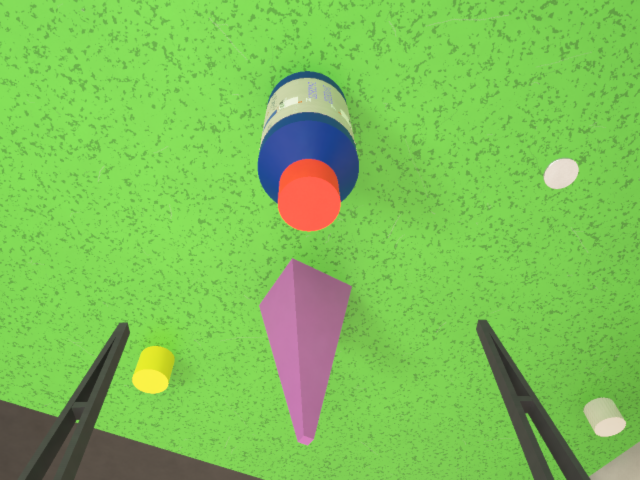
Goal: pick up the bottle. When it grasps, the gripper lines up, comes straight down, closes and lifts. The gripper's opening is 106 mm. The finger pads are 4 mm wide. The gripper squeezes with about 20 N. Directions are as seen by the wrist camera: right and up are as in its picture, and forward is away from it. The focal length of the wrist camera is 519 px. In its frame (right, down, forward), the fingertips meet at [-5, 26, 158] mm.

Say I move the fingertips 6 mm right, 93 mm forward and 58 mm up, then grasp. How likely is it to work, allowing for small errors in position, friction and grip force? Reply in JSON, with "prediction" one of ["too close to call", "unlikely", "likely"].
{"prediction": "too close to call"}

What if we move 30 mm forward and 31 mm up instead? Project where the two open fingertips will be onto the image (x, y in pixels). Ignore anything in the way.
[159, 226] and [452, 225]

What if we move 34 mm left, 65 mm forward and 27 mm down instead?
[104, 366] and [352, 363]

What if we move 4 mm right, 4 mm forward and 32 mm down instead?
[147, 429] and [485, 424]

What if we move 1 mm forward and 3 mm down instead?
[130, 335] and [475, 332]
